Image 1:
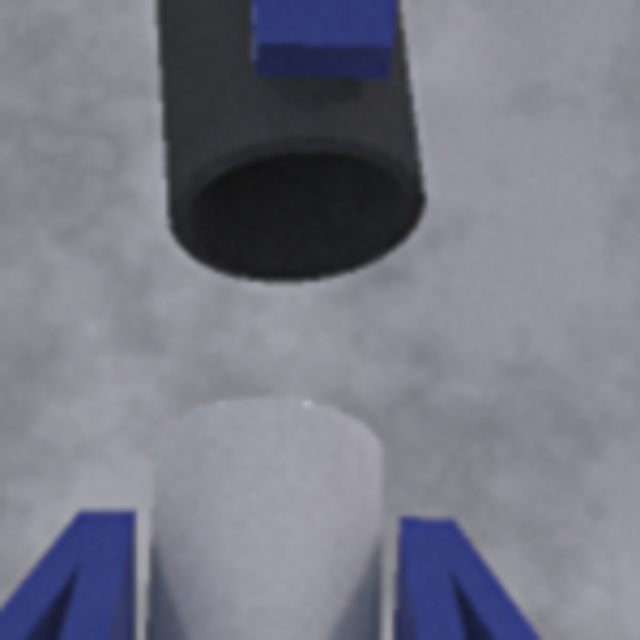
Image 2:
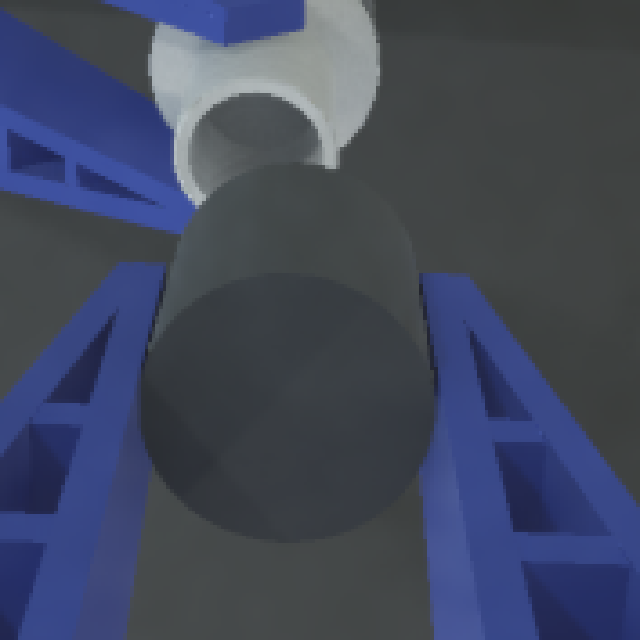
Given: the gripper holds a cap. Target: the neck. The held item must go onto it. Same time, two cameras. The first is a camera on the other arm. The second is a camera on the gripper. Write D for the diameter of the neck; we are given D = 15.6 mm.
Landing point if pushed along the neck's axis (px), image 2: (298, 174)
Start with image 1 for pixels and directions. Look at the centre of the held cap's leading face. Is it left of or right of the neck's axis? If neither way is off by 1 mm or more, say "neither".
Right
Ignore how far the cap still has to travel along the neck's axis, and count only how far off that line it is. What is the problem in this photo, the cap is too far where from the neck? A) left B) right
B
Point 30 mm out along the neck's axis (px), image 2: (241, 299)
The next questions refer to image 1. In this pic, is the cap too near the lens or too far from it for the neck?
Too far
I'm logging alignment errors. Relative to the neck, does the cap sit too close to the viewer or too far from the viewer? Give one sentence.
It sits too far from the viewer.
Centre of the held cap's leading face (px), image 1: (297, 217)
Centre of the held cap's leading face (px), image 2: (294, 276)
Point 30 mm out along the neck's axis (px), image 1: (277, 101)
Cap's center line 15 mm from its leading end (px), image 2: (290, 348)
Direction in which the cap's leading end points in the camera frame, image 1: [0.07, 0.89, -0.44]
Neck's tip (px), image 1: (268, 449)
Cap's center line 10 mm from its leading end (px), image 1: (287, 111)
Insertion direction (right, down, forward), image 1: [-0.03, 0.89, -0.46]
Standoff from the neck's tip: 22 mm
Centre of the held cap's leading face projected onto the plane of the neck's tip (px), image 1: (292, 476)
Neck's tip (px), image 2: (255, 156)
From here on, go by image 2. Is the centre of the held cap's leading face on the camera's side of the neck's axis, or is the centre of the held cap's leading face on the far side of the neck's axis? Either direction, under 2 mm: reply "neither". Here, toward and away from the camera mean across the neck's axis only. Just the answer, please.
neither
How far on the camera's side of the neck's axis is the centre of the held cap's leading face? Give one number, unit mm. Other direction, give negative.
-2
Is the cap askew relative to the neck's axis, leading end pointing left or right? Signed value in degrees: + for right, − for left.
0.9
